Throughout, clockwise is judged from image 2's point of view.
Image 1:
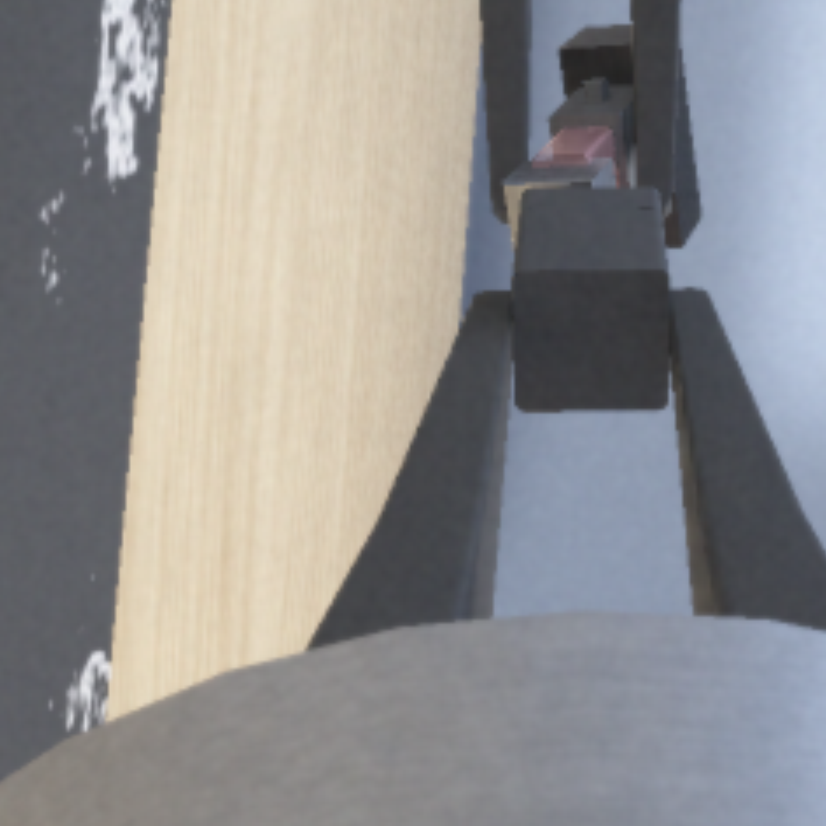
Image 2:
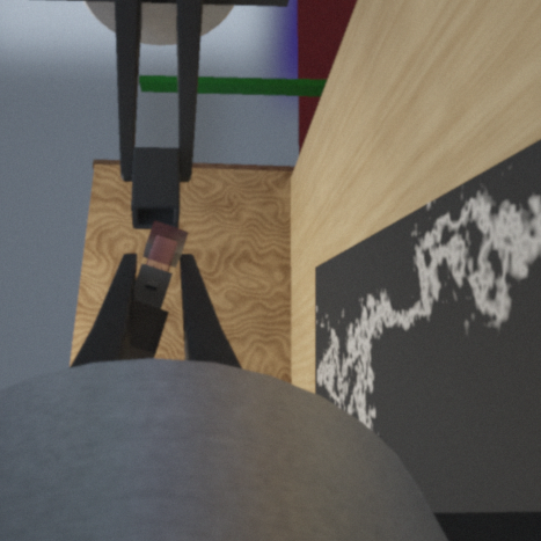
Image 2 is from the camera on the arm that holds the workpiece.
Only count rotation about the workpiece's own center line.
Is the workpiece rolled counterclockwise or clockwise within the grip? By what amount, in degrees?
Clockwise, 7°
